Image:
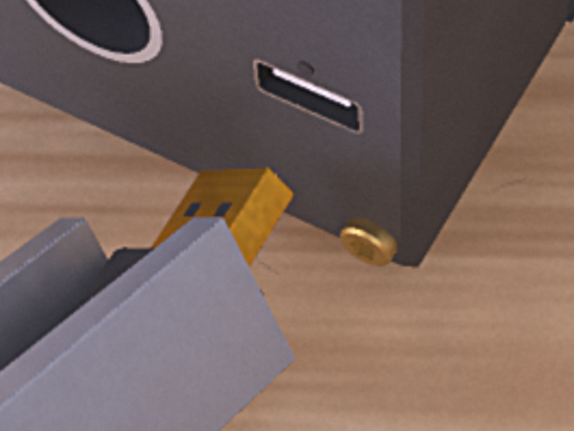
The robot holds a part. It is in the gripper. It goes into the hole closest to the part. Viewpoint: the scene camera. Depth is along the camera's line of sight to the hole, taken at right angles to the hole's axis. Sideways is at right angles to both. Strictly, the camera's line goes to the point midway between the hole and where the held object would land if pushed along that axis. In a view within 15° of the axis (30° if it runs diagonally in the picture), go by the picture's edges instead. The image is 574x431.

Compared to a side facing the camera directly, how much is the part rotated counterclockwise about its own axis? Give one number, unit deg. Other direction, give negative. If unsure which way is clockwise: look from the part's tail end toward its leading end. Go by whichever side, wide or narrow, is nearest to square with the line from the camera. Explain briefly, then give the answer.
Across its leading end, its midline runs from (234, 167) to (260, 194)
Square to the camera, that would run from (229, 169) to (265, 192)
So it's rolled about 31° clockwise
So: -31

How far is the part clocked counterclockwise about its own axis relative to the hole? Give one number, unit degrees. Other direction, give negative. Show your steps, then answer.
Across its leading end, its midline runs from (234, 167) to (260, 194)
Matched to the hole, that would run from (245, 170) to (249, 191)
So it's rolled about 39° counterclockwise
So: 39

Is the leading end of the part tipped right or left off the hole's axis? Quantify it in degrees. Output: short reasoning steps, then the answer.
Leading end at (247, 180)
10 mm back along its center line: (200, 255)
If it were straight, that would be at (199, 252)
The difference has a component of 2.7 px right
At about 9.63 px/mm, that's 2.7 / 9.63 = 0.3 mm
Its tail end leans asin(0.3 / 10) = 2° that way, so its leading end points left
So: left, 2 degrees

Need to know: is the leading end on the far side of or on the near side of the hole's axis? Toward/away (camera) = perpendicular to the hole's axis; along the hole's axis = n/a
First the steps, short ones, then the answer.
Leading end at (247, 180), hole at (308, 96)
Gap along the axis ≈ 13.2 mm
Pushed straight in, it lands at (308, 91)
Its miss has a component of 4.0 px to the near side
Scale that way ≈ 4.46 px/mm
Offset = 4.0 / 4.46 = 0.9 mm
So: near side
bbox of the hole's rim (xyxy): [256, 60, 359, 132]
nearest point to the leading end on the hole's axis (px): (248, 185)
